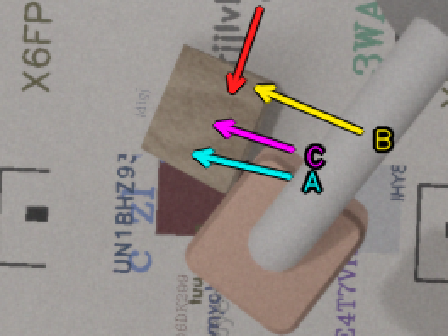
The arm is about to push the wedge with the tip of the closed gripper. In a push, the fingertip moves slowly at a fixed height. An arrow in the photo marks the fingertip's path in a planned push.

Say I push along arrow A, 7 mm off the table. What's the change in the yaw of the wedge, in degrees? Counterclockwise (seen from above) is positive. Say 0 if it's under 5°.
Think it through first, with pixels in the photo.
The push goes from (289, 176) to (196, 154).
In the photo, it goes mostly left.
The center of mass is at (219, 122).
The push's line passes below the center of mass.
Pushing left, below the center of mass, turns it clockwise.
Answer: -29
